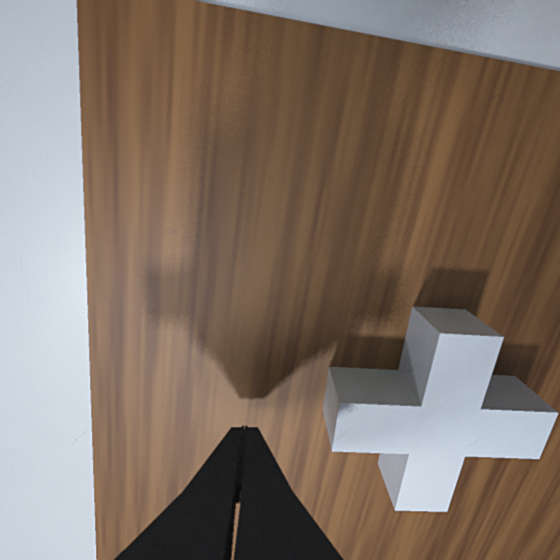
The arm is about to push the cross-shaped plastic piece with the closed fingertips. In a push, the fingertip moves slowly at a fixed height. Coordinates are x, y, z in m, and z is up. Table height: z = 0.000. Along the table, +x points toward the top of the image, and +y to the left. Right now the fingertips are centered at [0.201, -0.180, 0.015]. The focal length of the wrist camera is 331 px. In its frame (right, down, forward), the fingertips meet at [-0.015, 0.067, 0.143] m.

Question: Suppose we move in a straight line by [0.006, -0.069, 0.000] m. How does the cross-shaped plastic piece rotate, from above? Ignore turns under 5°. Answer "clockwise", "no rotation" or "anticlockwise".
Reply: no rotation
